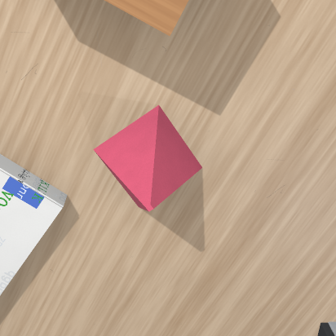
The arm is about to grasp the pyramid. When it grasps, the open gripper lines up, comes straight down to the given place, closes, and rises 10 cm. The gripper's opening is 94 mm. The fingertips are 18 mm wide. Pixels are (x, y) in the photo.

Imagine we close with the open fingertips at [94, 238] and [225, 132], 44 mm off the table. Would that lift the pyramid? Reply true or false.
true
